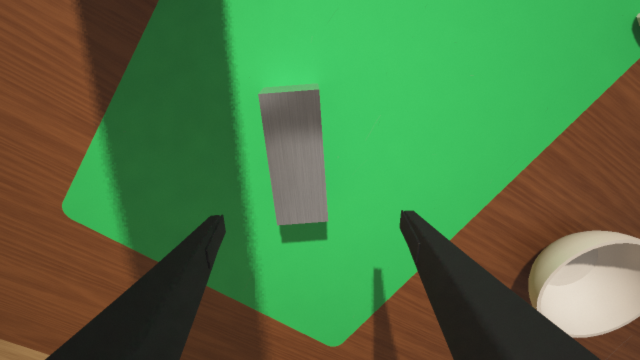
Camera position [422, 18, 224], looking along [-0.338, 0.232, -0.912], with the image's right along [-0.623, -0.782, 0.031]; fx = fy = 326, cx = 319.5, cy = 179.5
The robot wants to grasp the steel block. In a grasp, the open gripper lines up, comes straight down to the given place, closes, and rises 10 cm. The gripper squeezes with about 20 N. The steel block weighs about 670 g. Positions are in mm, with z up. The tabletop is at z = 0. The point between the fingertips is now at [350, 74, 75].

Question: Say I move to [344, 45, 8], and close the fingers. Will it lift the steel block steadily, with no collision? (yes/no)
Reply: no

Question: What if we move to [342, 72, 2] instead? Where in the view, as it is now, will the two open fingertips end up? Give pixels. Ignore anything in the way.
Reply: [257, 177] and [382, 174]

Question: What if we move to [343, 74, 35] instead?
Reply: [247, 198] and [390, 194]

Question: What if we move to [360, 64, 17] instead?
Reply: [244, 159] and [382, 156]

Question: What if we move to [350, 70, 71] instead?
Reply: [230, 216] and [403, 212]

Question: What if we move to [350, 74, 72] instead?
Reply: [225, 220] and [398, 216]

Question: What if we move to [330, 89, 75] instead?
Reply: [231, 262] and [396, 257]

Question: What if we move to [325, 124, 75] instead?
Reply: [194, 298] and [351, 293]
